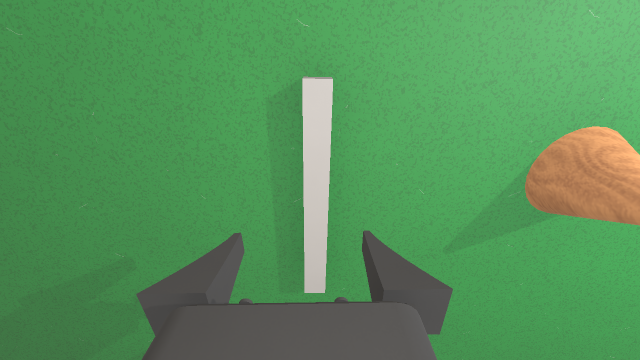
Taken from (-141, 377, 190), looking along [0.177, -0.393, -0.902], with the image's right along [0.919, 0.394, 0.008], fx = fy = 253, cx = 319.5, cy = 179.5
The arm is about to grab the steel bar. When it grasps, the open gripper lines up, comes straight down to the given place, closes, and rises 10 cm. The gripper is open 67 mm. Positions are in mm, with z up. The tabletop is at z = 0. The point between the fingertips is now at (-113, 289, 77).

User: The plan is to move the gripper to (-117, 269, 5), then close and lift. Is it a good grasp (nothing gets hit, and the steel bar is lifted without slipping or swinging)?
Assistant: Yes.

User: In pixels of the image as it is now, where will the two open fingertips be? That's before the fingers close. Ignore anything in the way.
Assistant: (254, 202) and (334, 201)

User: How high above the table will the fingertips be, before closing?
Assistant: 5 mm
